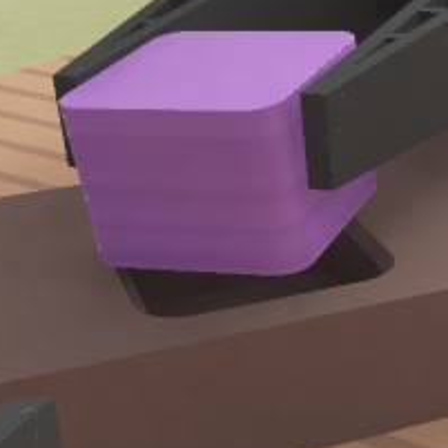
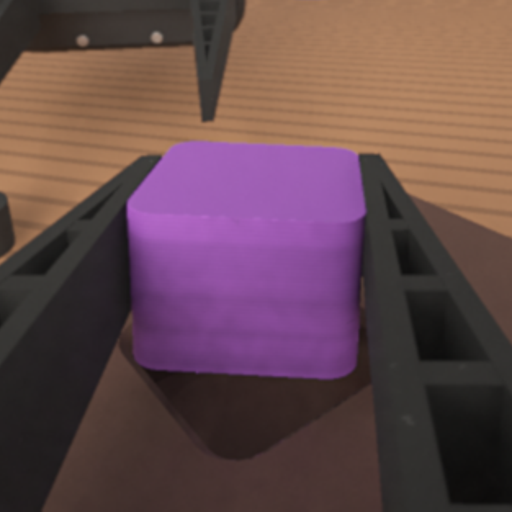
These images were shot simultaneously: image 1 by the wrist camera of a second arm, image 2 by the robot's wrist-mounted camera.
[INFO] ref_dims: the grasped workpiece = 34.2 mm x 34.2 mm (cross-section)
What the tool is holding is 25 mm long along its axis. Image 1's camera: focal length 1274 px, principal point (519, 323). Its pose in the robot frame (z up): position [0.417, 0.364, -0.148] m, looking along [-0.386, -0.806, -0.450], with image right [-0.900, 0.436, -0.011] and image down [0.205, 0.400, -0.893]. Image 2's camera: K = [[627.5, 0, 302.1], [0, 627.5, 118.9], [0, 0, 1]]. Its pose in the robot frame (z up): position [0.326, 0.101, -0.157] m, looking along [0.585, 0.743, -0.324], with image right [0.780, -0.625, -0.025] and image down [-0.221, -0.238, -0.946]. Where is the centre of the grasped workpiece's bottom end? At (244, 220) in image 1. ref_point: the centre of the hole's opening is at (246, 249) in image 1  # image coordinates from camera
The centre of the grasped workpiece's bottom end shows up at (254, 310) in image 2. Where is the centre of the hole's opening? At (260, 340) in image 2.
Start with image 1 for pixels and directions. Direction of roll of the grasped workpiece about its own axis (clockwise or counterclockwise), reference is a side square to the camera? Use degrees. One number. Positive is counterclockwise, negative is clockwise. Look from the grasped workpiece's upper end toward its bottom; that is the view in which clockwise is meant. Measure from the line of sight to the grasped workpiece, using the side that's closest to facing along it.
-30.4
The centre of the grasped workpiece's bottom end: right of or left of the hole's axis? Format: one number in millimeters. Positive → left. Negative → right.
0
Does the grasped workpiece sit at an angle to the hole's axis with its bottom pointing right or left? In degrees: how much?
Right, 4.7°
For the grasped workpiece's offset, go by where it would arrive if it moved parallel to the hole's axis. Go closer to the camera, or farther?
Farther.
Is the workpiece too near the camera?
Yes
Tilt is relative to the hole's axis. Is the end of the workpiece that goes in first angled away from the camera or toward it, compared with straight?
away
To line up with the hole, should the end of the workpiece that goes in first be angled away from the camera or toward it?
toward
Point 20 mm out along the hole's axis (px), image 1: (231, 128)
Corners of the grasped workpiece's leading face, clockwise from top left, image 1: (89, 265), (197, 172), (385, 178), (301, 277)
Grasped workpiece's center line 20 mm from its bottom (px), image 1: (219, 97)
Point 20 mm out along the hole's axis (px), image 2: (254, 238)
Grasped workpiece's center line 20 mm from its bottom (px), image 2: (256, 202)
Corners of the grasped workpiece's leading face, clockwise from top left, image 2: (178, 258), (350, 267), (358, 380), (125, 368)
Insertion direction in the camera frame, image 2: [0.02, 0.95, 0.32]
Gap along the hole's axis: 5 mm
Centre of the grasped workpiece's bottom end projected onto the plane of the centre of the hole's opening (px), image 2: (255, 336)
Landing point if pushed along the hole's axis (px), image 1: (248, 252)
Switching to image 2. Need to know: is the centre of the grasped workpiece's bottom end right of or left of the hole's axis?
Left
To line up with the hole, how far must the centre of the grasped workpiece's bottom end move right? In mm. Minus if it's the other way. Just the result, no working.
1
